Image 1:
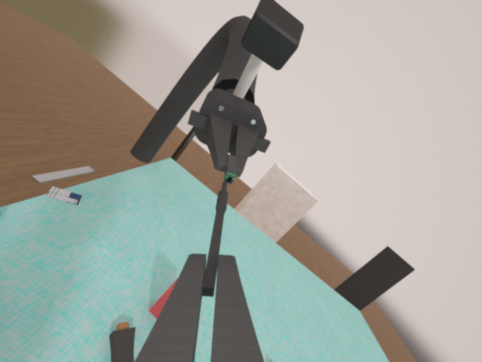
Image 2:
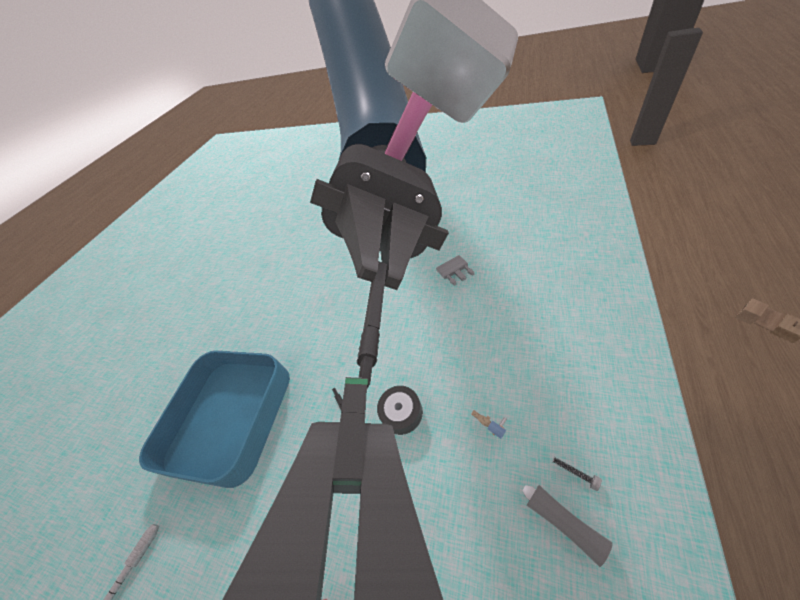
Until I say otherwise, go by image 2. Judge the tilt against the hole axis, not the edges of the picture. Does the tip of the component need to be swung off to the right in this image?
Yes.
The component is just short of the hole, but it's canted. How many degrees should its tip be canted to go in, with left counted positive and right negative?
-3°
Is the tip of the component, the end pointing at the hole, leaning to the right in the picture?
No
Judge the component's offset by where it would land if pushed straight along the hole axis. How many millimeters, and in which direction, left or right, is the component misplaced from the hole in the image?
2.1 mm, right
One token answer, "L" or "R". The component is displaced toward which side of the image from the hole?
R
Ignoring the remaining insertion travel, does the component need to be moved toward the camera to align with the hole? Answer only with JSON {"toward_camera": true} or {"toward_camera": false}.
{"toward_camera": true}
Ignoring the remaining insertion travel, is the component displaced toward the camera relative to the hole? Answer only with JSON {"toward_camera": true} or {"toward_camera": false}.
{"toward_camera": false}
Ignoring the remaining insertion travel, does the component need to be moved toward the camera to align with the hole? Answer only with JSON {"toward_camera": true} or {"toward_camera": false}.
{"toward_camera": true}
